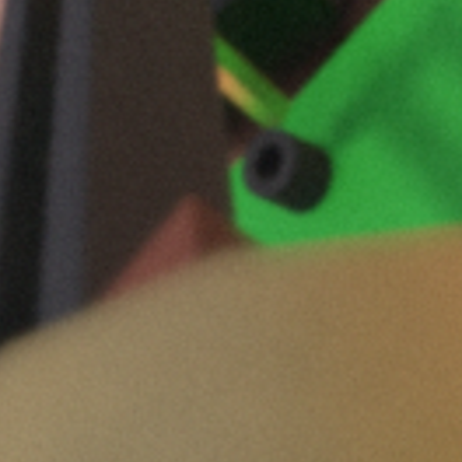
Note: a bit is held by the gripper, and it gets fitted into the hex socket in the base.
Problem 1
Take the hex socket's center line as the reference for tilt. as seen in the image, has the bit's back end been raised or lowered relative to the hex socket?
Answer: it's been raised.
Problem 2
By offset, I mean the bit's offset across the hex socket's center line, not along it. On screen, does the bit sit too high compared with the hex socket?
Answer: Yes
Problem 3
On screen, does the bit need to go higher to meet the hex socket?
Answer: No
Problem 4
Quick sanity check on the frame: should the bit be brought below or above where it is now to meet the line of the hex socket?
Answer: Below
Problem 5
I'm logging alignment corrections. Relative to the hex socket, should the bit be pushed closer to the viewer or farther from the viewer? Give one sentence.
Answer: It should be pushed farther from the viewer.
